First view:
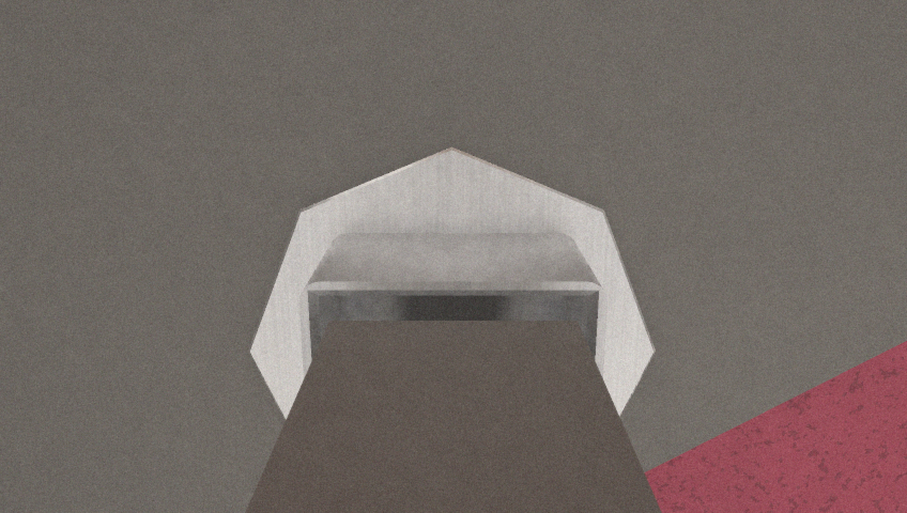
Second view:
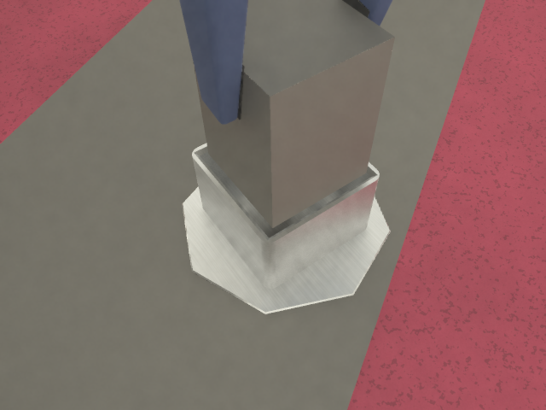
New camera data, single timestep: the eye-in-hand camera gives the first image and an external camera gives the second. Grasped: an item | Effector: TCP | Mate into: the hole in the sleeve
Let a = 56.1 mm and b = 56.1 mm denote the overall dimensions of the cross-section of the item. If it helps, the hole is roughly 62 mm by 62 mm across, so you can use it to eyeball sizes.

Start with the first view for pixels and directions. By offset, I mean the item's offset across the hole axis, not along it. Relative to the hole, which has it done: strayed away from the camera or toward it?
away
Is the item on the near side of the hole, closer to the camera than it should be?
No
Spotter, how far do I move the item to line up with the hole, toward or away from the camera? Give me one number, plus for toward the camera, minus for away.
+2 mm
